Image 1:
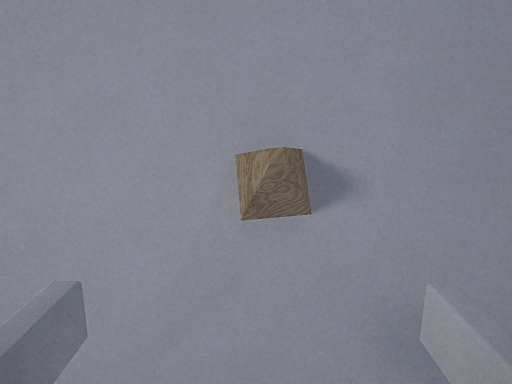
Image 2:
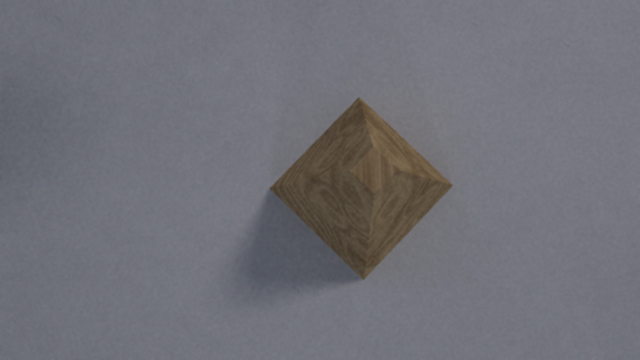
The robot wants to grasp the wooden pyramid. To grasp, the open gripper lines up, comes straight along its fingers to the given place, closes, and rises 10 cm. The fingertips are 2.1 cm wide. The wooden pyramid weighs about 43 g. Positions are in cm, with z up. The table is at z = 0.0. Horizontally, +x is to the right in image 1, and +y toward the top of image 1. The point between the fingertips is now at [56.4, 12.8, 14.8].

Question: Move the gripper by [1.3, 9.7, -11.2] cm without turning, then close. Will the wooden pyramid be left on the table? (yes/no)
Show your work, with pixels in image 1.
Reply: Open fingertips: [197, 157] and [350, 158]
Their height above the table: 3.6 cm
Way in: clear.
The fingers overlap it by 2.6 cm from their tips.
Width at the pads: 2.9 cm
Once gripped, the pads press on it about 20° from head-on.
Weight: about 43 g
Center of mass: [273, 176]
The pads can hold that.
Answer: no

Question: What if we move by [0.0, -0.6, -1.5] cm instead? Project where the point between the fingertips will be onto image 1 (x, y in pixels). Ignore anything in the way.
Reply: [254, 325]
